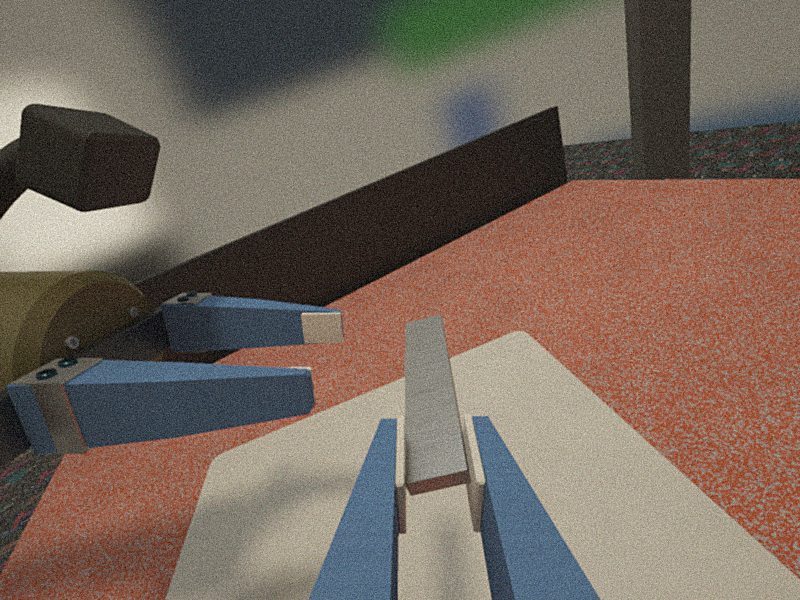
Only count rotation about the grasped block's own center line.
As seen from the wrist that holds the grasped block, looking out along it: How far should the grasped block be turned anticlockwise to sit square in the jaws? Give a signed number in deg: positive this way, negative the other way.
-16
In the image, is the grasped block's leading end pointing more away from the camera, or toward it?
away
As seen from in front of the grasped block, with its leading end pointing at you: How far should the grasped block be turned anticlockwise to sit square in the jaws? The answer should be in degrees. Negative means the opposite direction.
16
